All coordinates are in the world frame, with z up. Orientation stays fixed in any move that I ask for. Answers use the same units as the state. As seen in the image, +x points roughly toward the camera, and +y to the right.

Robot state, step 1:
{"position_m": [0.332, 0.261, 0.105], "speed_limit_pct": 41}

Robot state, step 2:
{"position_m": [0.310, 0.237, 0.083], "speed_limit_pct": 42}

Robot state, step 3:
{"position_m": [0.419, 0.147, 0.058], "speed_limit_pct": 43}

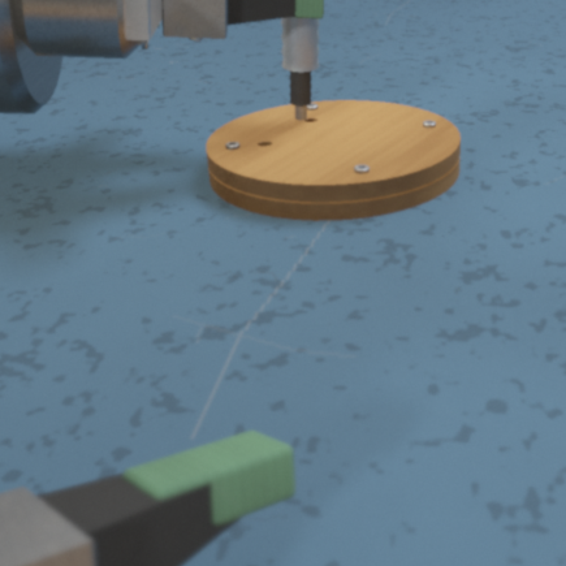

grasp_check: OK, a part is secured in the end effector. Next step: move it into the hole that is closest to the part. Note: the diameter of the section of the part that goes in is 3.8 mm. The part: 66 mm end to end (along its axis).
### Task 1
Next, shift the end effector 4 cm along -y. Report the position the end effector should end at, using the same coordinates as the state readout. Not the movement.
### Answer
[0.419, 0.107, 0.058]

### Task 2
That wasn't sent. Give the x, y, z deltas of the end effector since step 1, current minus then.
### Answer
[0.087, -0.114, -0.047]

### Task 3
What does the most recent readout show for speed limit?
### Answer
43%
